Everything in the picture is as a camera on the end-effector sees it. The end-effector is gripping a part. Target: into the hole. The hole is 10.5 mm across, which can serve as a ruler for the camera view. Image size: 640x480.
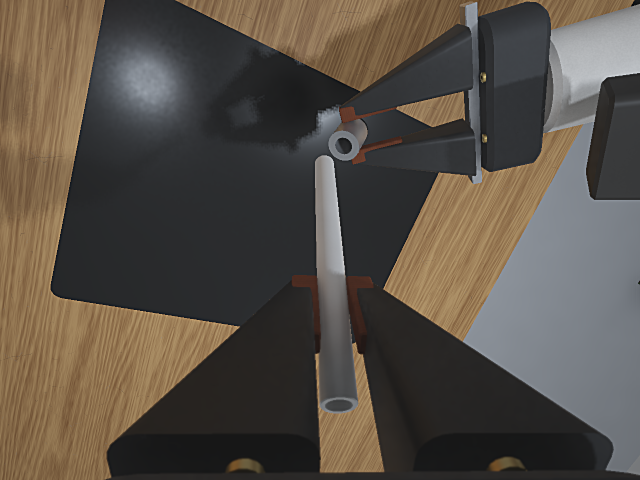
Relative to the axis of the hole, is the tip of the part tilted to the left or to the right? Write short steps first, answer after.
Tip at x=324, y=164
50 mm back along its center line: x=327, y=221
If it were straight, that would be at x=288, y=217
The difference has a component of 38.0 px to the right
At about 2.23 px/mm, that's 38.0 / 2.23 = 17.0 mm
Its rear end leans asin(17.0 / 50) = 20° that way, so its tip points to the left
So: Left
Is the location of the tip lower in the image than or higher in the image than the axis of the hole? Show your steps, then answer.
Tip at x=324, y=164, hole at x=343, y=146
Gap along the axis ≈ 29.3 mm
Pushed straight in, it lands at x=339, y=141
Its miss has a component of 4.1 px toward the top of the picture
Scale that way ≈ 1.57 px/mm
Offset = 4.1 / 1.57 = 2.6 mm
So: Higher
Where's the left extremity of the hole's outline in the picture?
x=335, y=144
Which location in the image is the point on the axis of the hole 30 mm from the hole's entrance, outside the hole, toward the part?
x=328, y=169
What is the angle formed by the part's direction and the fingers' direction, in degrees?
20
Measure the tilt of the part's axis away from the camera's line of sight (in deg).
29
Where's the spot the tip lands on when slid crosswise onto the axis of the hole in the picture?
x=328, y=169
